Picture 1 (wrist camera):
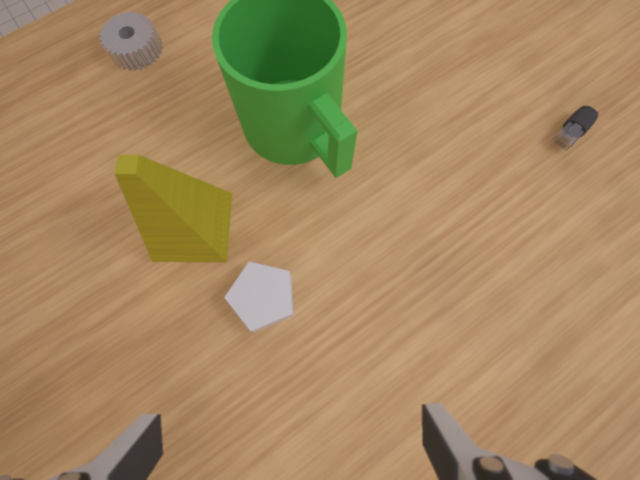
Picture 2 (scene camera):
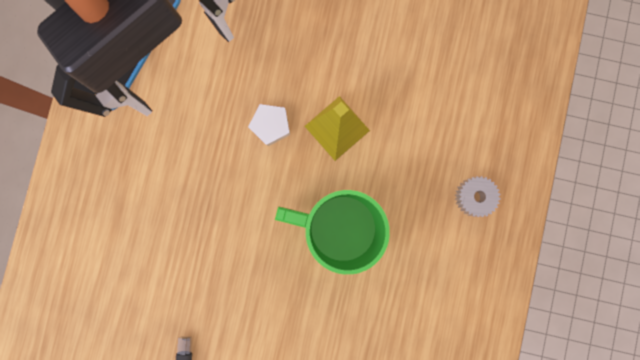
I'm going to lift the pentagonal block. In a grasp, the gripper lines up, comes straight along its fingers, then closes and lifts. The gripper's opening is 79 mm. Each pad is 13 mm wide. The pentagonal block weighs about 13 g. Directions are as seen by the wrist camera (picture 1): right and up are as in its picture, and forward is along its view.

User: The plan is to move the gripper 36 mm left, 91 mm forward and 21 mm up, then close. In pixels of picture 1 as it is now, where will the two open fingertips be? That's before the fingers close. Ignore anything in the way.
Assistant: (168, 308) and (310, 303)

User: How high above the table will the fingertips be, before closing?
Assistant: 22 mm

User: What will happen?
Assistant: The fingers miss it, and close on air.
